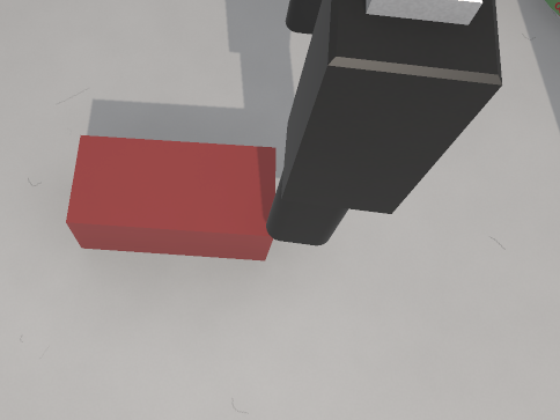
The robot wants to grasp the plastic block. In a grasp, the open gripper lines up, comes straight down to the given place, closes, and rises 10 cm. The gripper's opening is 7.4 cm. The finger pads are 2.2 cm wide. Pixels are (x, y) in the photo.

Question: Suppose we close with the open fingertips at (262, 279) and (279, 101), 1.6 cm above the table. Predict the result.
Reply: It's held firmly, and lifts cleanly.
